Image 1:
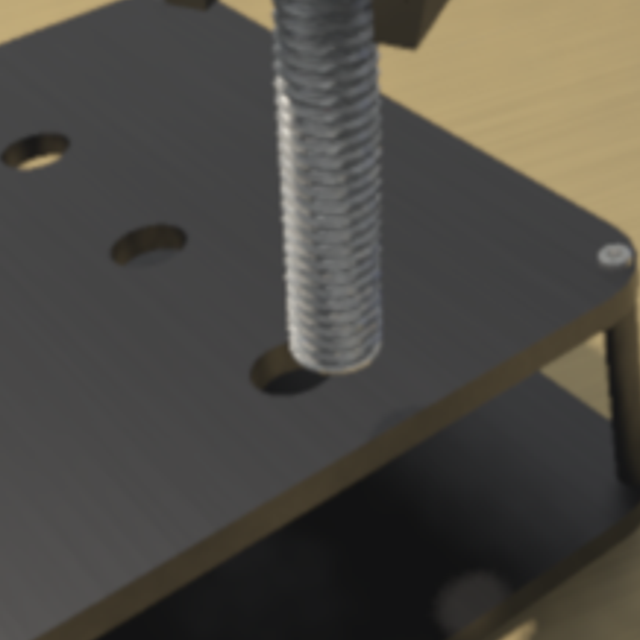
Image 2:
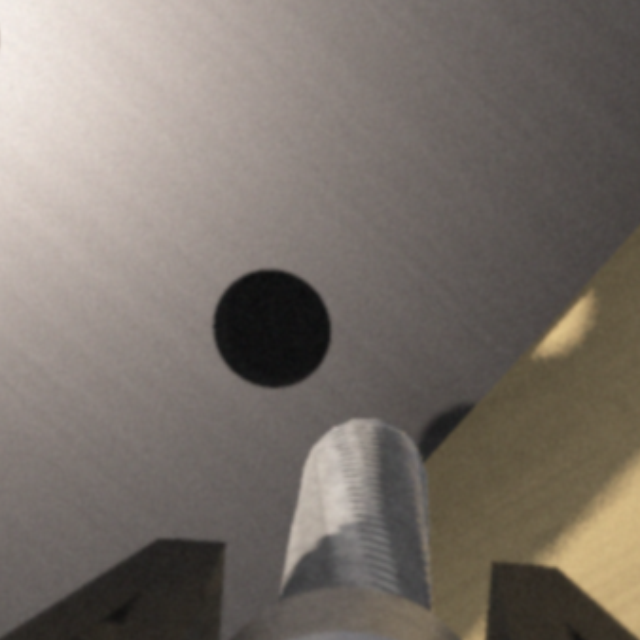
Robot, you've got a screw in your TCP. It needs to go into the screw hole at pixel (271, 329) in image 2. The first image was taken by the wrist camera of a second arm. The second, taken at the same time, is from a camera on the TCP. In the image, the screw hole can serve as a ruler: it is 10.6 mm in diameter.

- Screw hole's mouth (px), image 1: [293, 367]
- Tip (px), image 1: [335, 345]
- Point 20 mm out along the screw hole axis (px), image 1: [259, 231]
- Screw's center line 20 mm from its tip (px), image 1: [331, 197]
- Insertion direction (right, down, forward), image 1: [0.08, 0.81, 0.58]
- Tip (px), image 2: [365, 475]
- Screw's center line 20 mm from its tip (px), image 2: [360, 545]
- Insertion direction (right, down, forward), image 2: [0.10, -0.20, 0.97]
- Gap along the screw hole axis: 12.0 mm
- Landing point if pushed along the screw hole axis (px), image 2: [391, 446]
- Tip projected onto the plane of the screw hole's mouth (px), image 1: [354, 427]
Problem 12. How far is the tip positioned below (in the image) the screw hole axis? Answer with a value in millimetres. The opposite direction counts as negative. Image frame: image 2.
10.2
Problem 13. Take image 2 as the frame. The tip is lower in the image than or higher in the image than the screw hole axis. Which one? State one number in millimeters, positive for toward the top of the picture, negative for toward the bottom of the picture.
-10.2
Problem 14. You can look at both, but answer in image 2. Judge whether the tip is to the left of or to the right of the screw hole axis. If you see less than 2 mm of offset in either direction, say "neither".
Right
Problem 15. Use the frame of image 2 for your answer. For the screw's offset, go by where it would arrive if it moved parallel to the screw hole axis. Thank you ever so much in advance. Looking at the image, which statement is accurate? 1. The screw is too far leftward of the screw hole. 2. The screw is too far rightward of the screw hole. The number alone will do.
2
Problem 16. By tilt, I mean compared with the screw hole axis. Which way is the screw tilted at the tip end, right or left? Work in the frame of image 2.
Left
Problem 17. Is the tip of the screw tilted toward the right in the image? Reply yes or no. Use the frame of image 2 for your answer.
no
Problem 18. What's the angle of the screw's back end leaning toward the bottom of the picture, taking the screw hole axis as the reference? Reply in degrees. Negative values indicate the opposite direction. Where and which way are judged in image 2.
2
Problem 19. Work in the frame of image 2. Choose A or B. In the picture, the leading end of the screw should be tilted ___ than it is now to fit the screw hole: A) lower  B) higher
A
